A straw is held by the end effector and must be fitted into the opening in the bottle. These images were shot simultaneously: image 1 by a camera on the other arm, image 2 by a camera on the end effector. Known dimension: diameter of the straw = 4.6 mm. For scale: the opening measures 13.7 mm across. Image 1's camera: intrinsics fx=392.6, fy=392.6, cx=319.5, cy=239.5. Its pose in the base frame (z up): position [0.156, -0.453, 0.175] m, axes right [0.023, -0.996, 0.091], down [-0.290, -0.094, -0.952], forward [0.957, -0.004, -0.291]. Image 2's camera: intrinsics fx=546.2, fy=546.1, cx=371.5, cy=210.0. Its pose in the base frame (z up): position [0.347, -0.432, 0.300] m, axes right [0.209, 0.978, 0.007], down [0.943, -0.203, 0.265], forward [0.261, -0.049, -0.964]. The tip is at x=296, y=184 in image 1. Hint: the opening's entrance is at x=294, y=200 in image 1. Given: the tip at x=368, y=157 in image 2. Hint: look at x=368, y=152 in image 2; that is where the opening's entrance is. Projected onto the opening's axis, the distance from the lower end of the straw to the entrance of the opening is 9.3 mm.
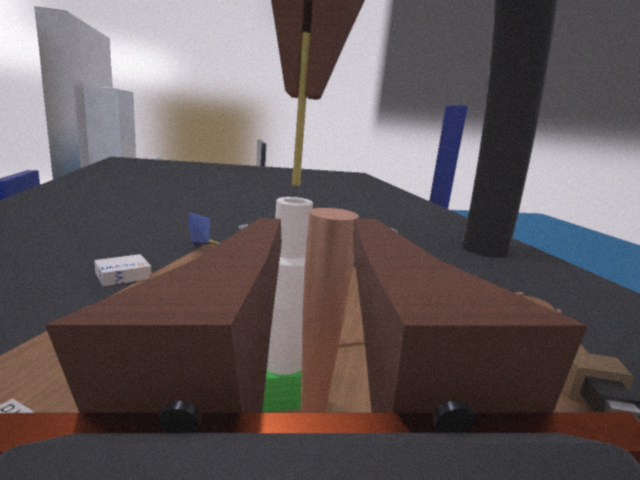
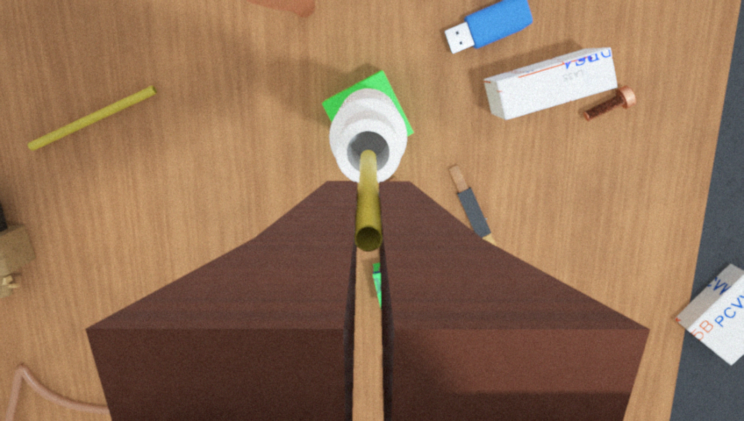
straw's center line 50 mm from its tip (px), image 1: x=303, y=89
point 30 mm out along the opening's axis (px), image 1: x=298, y=146
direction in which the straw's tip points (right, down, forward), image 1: [-0.09, 0.95, 0.29]
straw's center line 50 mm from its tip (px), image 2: x=368, y=198
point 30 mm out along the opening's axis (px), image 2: x=368, y=171
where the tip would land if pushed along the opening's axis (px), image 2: x=368, y=152
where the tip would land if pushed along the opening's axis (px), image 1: x=294, y=200
